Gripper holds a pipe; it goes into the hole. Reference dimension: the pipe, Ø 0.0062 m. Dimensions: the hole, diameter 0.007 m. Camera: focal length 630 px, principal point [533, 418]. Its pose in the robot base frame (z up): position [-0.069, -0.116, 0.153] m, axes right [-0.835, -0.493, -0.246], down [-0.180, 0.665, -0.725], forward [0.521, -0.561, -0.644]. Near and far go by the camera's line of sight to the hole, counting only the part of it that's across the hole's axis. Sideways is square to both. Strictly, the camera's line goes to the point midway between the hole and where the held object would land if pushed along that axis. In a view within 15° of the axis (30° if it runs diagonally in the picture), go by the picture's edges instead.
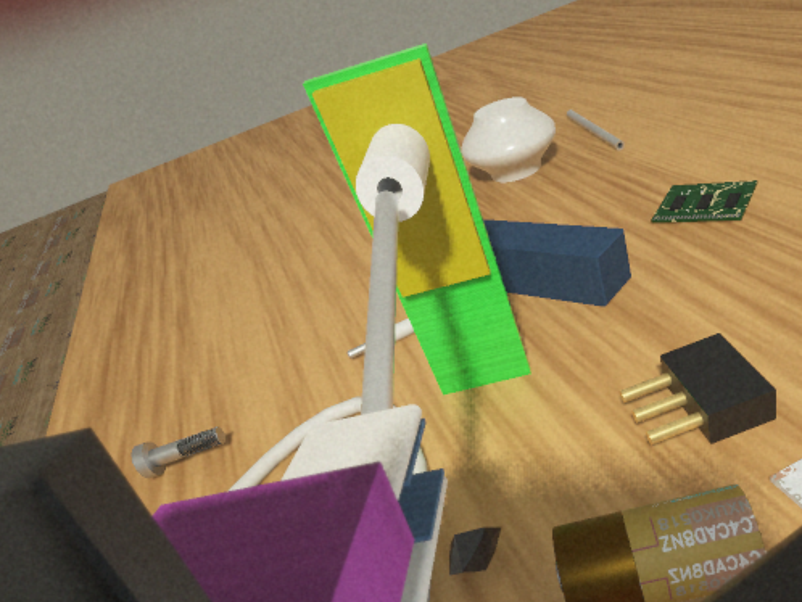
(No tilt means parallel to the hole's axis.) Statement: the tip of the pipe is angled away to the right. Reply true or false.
false
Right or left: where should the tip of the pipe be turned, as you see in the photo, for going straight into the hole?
right
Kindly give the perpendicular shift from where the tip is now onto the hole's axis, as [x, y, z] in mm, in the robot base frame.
[-0.1, 0.0, 0.4]
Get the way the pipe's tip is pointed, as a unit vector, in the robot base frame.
[0.56, -0.81, 0.20]
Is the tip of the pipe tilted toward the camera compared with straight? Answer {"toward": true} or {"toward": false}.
{"toward": true}
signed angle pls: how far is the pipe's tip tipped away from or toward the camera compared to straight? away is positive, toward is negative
-9°
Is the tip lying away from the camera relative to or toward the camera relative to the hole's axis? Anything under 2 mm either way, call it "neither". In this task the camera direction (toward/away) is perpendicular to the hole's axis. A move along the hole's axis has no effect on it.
neither
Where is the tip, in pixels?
[387, 201]
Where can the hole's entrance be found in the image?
[389, 190]
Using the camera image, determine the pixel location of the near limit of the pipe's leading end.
[390, 191]
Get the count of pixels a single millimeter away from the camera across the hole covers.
3.5
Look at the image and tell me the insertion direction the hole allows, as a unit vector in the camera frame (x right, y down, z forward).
[-0.06, -0.65, 0.76]
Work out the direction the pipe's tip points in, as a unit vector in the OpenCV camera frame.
[-0.12, -0.78, 0.62]
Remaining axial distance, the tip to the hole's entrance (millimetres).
7 mm
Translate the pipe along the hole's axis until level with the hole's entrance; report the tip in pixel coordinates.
[390, 191]
